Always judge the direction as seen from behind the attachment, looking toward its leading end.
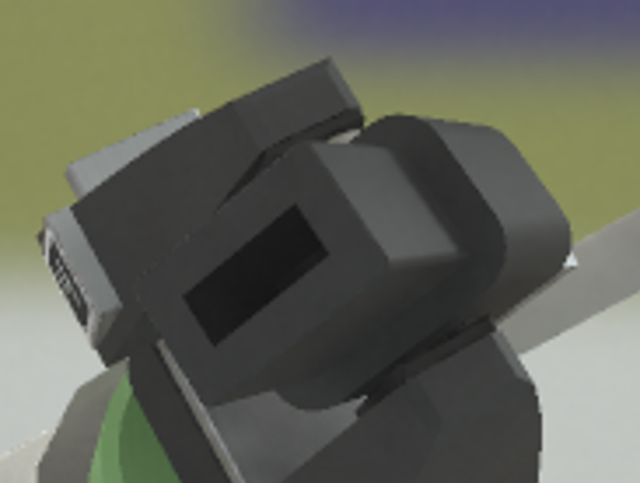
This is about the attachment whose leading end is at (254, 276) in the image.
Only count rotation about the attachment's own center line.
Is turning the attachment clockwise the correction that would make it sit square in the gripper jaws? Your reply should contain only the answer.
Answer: No
